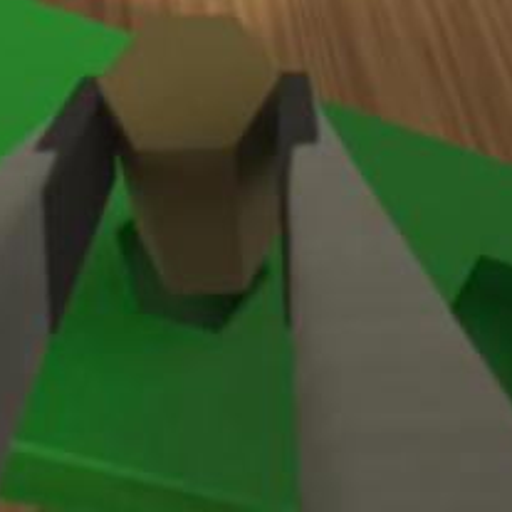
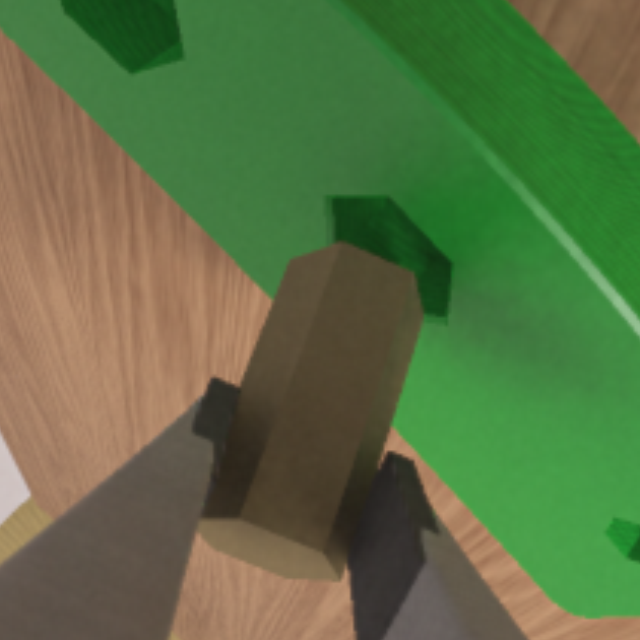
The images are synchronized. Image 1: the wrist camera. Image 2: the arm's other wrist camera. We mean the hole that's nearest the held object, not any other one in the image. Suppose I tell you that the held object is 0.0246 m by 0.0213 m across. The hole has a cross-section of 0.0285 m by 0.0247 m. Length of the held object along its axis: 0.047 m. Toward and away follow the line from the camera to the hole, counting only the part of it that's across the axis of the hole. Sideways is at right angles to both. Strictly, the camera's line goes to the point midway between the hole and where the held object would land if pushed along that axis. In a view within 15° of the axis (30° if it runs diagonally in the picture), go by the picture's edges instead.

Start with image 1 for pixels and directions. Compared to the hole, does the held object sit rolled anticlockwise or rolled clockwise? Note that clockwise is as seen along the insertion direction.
Anticlockwise

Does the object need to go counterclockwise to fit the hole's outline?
No

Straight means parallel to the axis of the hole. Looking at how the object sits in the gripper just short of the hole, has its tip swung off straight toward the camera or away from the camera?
Its tip has swung 14° away from the camera.

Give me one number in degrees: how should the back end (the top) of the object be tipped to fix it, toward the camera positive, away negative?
-14°

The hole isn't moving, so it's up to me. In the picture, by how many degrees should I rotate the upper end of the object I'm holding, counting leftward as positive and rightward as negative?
-17°
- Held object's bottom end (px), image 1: [209, 231]
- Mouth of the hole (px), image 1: [194, 250]
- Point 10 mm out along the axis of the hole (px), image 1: [212, 225]
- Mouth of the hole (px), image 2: [386, 260]
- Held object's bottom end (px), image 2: [357, 288]
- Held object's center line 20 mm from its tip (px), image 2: [322, 390]
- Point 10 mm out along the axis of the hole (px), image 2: [351, 295]
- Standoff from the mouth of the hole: 8 mm
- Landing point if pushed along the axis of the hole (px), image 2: [386, 259]
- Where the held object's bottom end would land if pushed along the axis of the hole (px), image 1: [194, 251]

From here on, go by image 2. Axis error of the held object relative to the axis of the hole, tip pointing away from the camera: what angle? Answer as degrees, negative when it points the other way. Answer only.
5

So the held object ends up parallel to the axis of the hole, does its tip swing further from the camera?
No
